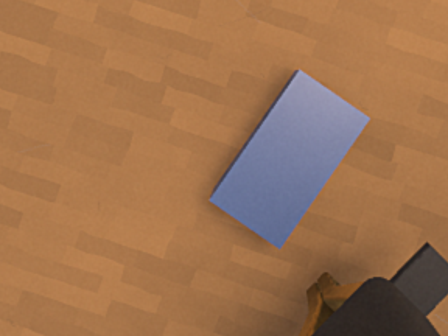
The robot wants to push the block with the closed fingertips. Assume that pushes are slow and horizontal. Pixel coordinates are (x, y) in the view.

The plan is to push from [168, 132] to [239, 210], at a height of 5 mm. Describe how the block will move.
It slides, and turns counterclockwise by about 30° (seen from above).
